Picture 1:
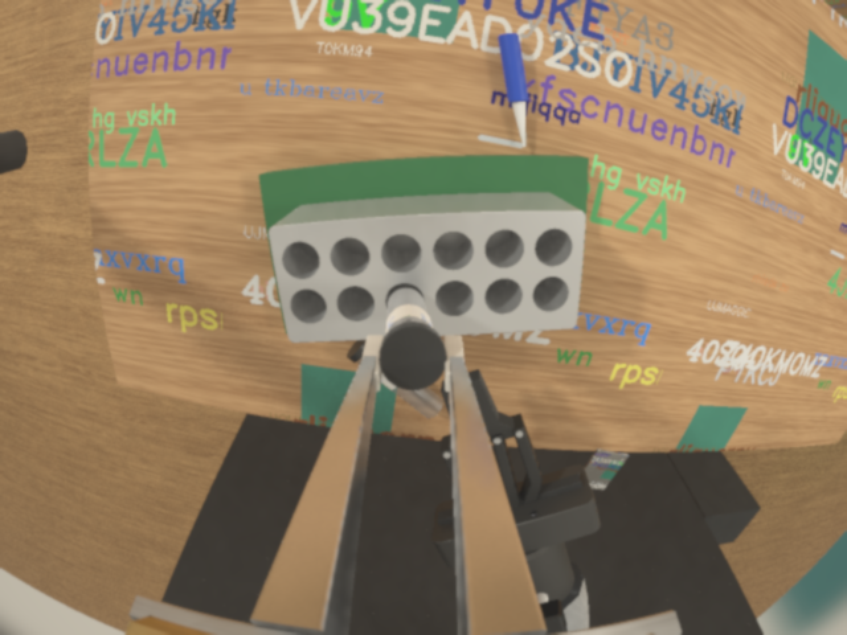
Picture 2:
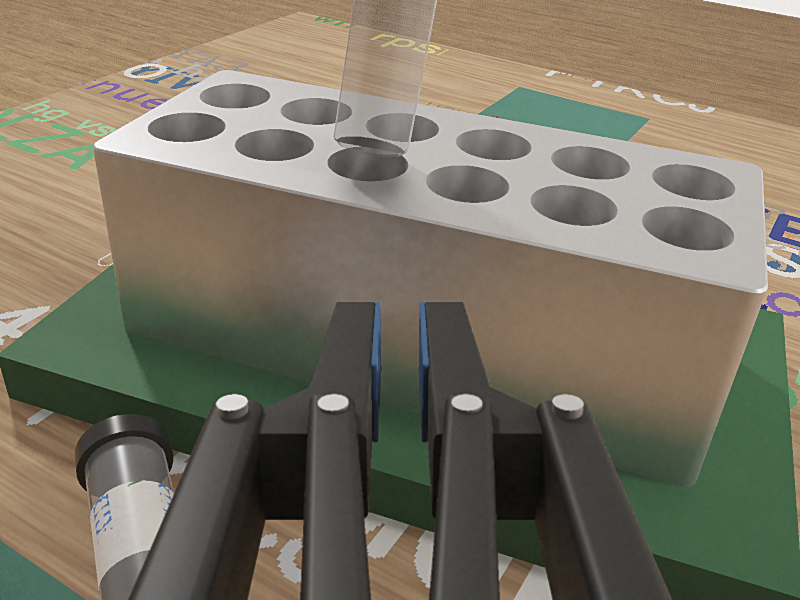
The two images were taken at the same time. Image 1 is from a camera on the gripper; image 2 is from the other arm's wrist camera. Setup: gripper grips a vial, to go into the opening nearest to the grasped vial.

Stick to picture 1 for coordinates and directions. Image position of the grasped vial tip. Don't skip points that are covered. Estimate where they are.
(406, 305)
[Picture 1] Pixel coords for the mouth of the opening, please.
(404, 301)
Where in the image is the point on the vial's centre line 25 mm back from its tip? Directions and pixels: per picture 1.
(407, 317)
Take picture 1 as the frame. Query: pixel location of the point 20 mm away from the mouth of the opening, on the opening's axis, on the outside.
(403, 316)
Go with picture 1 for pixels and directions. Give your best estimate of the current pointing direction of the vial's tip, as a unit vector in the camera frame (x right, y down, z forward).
[-0.07, -0.24, 0.97]
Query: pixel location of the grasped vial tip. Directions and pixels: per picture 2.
(370, 146)
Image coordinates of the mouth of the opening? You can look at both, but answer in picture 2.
(367, 163)
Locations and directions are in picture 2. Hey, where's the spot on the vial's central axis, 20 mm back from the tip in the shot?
(383, 69)
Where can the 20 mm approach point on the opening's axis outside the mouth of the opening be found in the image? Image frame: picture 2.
(370, 90)
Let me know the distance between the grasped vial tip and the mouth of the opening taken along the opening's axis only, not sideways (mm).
5.1
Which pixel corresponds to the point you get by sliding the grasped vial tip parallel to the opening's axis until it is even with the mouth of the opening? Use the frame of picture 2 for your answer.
(370, 164)
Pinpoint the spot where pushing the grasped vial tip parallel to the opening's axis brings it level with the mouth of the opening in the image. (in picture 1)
(406, 302)
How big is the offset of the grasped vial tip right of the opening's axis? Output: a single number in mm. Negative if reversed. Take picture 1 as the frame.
+0.8
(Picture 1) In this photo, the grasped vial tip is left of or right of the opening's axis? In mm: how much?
0.8 mm right
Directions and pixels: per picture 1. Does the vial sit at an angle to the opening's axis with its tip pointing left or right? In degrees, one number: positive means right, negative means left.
-2.4
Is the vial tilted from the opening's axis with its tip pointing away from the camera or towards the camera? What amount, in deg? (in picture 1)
11.7° away
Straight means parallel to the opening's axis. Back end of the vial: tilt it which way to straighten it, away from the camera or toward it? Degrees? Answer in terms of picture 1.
Away from the camera, 11.7°
